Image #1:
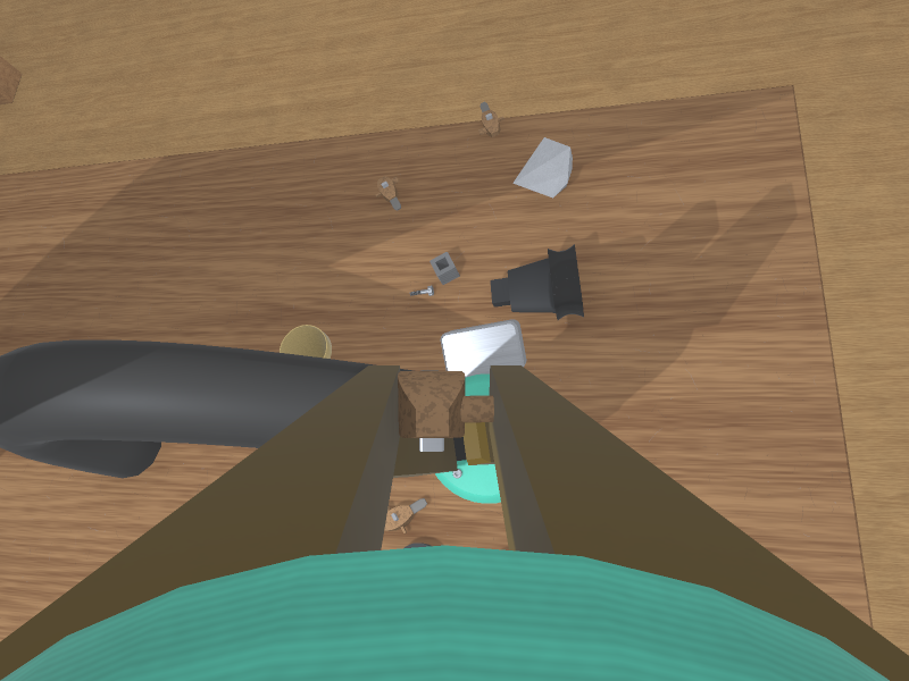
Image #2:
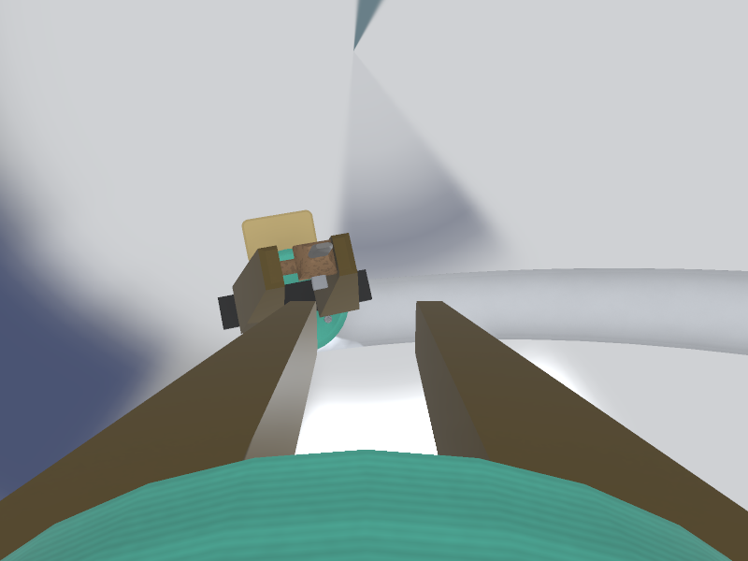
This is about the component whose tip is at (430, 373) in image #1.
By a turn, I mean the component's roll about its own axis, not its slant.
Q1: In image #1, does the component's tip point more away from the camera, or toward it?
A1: away

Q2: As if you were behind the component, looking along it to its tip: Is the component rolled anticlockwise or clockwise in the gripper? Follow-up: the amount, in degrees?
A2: 0 deg
